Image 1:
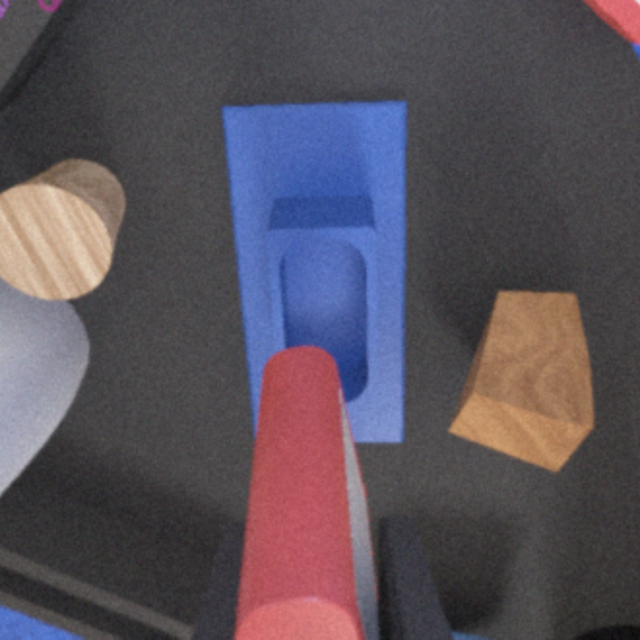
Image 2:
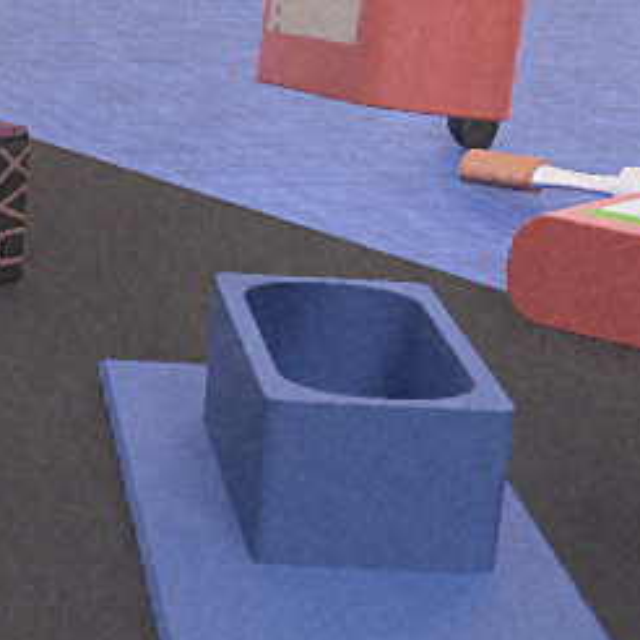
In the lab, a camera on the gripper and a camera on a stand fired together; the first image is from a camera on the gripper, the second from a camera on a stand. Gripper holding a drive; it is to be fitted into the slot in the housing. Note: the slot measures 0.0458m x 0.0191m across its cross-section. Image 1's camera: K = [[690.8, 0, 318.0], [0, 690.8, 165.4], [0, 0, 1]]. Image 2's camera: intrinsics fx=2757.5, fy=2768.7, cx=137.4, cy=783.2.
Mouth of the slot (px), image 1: (325, 326)
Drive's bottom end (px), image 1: (315, 436)
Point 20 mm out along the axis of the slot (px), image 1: (323, 386)
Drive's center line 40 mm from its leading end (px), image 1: (319, 618)
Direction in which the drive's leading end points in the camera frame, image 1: [-0.02, -0.28, 0.96]
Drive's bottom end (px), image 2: (375, 100)
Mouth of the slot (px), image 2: (353, 336)
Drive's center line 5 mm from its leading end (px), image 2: (382, 45)
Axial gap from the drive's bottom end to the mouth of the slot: 24.7 mm
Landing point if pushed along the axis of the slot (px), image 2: (349, 358)
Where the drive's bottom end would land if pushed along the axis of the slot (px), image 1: (319, 357)
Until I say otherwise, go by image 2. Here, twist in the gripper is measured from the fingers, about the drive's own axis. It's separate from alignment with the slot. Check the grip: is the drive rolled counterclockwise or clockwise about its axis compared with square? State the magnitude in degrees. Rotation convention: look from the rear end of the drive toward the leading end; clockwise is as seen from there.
Counterclockwise, 11 degrees
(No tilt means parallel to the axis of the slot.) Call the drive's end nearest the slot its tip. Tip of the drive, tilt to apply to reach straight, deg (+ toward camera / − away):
-7°
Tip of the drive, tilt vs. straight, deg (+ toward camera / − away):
7°
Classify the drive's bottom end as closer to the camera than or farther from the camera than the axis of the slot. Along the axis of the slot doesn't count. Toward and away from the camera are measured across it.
Closer
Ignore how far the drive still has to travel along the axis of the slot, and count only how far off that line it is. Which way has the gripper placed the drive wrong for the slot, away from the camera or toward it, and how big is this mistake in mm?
Toward the camera, 8.8 mm.
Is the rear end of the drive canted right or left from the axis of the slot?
Right
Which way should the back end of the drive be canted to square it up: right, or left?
It should be canted left.
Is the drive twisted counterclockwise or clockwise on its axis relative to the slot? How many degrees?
Counterclockwise, 9 degrees
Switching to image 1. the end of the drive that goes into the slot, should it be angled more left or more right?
right
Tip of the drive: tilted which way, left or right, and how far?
3° to the left
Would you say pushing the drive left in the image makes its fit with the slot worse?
Yes
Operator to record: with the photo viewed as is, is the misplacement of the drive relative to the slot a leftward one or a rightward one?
Leftward
